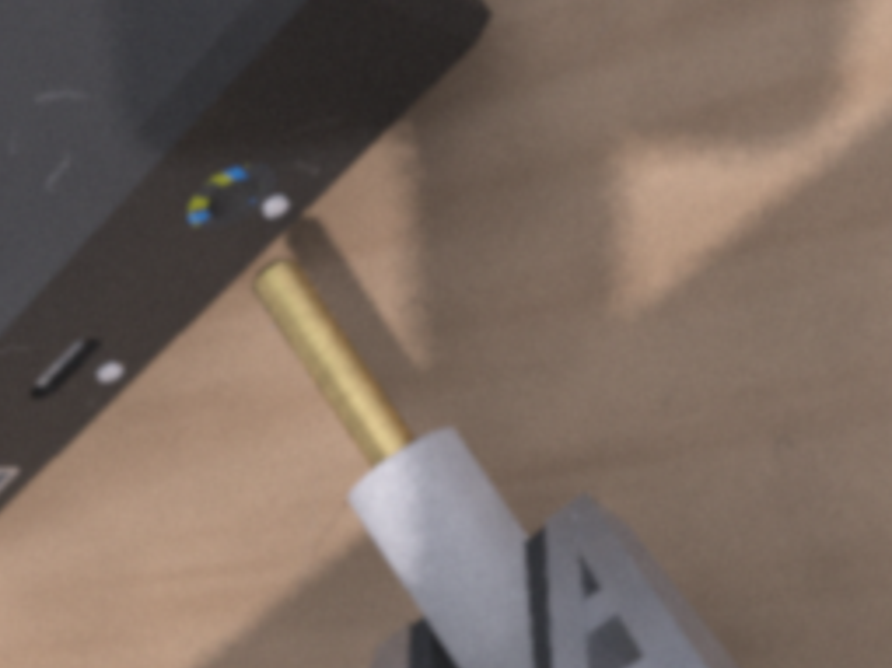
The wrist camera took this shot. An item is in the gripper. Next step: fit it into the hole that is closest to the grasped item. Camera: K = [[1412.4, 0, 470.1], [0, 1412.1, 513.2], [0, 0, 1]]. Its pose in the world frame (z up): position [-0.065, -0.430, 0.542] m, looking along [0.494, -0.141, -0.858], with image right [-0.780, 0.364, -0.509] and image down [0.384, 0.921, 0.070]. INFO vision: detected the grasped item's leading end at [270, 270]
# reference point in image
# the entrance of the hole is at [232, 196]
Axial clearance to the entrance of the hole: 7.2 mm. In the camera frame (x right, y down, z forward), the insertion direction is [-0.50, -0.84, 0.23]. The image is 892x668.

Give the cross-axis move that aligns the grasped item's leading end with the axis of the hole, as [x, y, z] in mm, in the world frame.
[0.0, 0.0, -0.7]
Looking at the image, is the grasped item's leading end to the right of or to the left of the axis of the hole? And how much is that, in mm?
0.3 mm left
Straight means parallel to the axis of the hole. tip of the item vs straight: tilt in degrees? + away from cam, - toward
-6°
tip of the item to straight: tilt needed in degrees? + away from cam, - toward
+6°
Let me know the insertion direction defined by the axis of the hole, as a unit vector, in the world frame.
[0.18, -0.98, 0.00]
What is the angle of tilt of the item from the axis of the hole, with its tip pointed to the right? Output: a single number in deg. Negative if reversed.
-4
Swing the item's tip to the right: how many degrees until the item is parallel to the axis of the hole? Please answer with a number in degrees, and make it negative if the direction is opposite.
4
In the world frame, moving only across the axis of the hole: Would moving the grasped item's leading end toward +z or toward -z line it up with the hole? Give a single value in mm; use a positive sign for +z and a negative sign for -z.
-0.7
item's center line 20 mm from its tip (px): [416, 486]
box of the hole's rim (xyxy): [205, 176, 259, 216]
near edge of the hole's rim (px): [224, 183]
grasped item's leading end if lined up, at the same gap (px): [275, 271]
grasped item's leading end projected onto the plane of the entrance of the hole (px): [227, 195]
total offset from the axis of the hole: 0.7 mm
